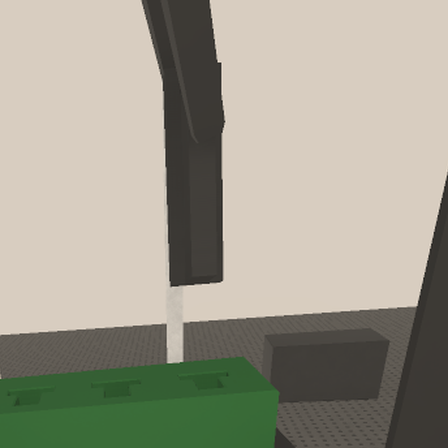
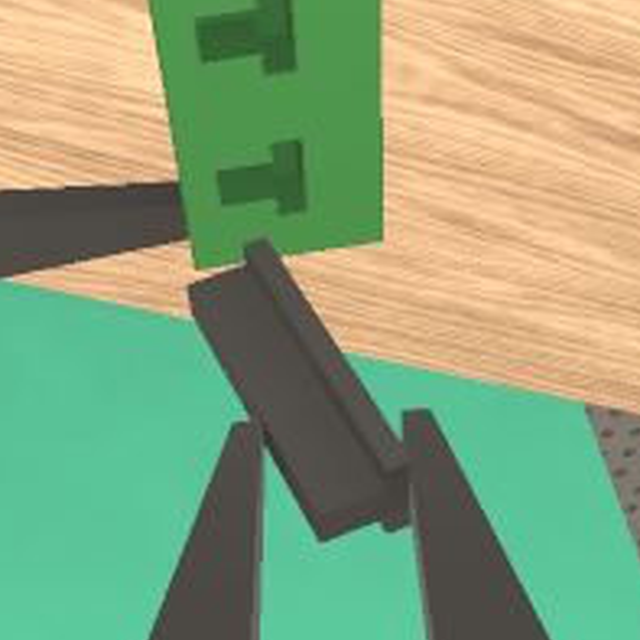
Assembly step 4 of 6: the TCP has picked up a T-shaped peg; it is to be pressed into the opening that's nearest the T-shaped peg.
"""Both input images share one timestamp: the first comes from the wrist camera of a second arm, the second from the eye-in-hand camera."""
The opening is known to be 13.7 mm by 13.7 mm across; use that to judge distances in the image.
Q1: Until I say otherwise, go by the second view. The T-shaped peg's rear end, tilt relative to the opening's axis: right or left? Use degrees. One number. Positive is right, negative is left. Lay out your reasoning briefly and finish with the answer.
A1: Leading end at [229, 285]
30 mm back along its center line: [314, 425]
If it were straight, that would be at [251, 439]
The difference has a component of 63.8 px right
At about 7.78 px/mm, that's 63.8 / 7.78 = 8.2 mm
Its rear end leans asin(8.2 / 30) = 16° that way, so its leading end points left
=> 16
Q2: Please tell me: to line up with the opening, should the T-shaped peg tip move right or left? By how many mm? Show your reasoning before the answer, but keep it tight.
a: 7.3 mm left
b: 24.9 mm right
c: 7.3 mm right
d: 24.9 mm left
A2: Leading end at [229, 285], opening at [261, 184]
Gap along the axis ≈ 27.3 mm
Pushed straight in, it lands at [212, 171]
Its miss has a component of 46.1 px left
Scale that way ≈ 6.3 px/mm
Offset = 46.1 / 6.3 = 7.3 mm
=> c
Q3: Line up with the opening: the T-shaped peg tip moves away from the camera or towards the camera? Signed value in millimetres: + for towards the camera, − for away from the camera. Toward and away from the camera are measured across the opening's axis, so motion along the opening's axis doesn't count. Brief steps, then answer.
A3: The second view: leading end at [229, 285], opening at [261, 184]
The first view: leading end at [199, 280], opening at [207, 379]
Let g be the gap along the axis, d the offset away from the second view's camera, and s the offset to the right in the second view
s ≈ -7.3 mm
In the second view it looks 12.6 mm out along the axis: 0.59 g + 0.81 d + 0.03 s = 12.6
In the first view it looks 23.3 mm out along the axis: 0.95 g + 0.07 d + 0.31 s = 23.3
Solving: g = 27.2 mm, d = -4.0 mm
=> -4.0
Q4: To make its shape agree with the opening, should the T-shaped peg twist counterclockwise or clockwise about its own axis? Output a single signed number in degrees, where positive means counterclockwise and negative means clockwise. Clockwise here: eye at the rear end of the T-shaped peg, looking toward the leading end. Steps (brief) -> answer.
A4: Across its leading end, its midline runs from [188, 299] to [269, 271]
Matched to the opening, that would run from [188, 299] to [269, 271]
So it's rolled about 0°
=> 0
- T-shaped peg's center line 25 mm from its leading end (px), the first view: [197, 163]
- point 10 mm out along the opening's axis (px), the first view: [207, 344]
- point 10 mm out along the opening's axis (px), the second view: [268, 223]
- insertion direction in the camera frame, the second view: [-0.10, -0.79, 0.61]
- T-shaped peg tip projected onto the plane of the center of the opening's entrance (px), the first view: [198, 390]
